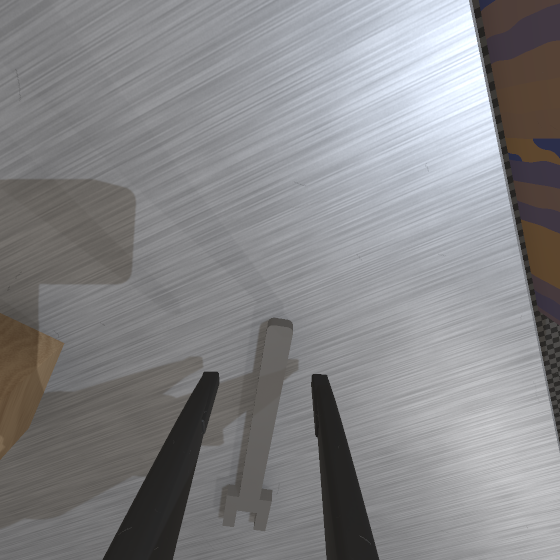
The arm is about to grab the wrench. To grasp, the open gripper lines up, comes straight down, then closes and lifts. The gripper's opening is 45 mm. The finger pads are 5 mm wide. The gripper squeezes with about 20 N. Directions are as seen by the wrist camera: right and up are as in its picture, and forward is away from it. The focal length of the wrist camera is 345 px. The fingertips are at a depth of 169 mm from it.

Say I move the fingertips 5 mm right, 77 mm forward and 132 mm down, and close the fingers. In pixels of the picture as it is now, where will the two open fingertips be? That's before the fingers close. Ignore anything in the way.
(245, 532) and (308, 534)

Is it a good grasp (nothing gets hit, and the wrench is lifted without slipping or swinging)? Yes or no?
No

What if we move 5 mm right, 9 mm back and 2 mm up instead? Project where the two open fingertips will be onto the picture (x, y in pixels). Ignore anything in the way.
(226, 377) and (323, 380)
